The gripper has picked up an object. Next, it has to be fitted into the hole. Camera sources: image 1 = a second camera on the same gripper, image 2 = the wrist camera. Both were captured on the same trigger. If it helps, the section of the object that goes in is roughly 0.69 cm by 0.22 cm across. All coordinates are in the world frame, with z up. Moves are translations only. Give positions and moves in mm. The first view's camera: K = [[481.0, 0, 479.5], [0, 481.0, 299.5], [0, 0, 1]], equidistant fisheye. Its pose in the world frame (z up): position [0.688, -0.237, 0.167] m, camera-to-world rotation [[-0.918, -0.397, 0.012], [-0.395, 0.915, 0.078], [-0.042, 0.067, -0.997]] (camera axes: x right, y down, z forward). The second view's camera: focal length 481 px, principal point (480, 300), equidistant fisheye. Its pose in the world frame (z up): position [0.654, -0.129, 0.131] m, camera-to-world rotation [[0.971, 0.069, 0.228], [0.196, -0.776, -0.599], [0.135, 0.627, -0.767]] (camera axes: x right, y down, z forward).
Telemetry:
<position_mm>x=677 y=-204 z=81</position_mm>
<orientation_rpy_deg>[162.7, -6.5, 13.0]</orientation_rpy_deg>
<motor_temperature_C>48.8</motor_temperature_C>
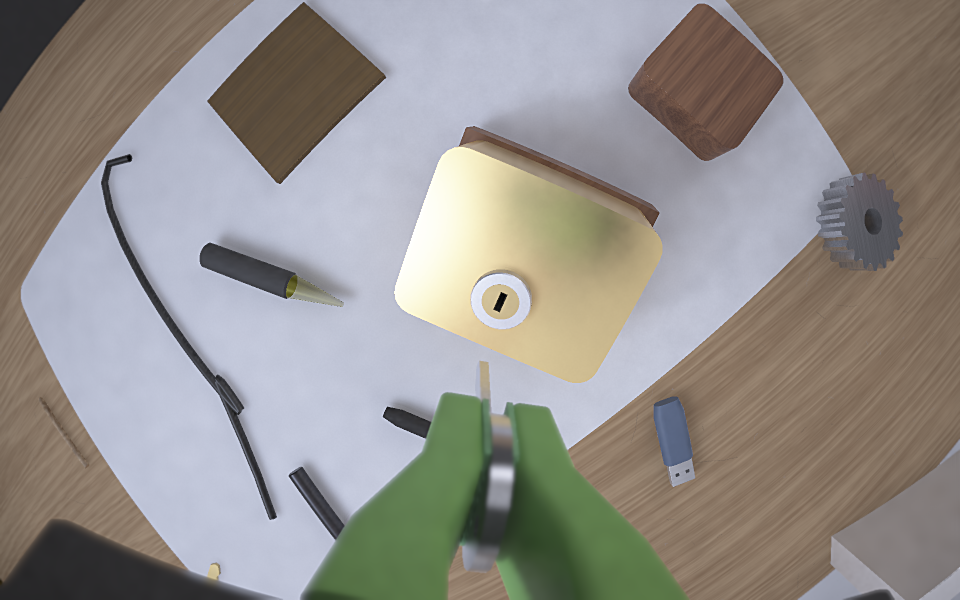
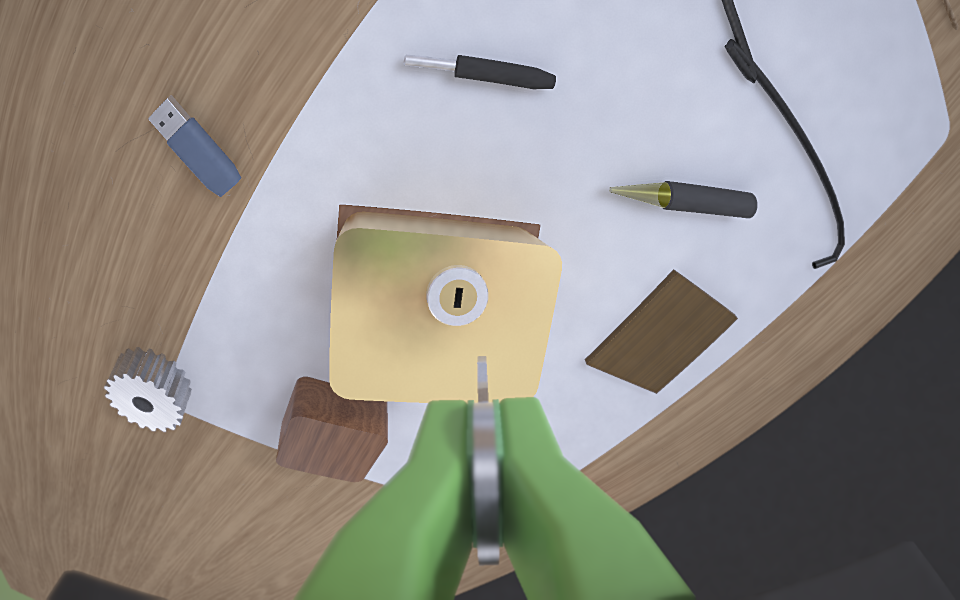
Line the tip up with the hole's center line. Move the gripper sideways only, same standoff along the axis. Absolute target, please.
x=678 y=-203 z=81

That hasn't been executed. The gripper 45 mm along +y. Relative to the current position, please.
x=0 y=45 z=0
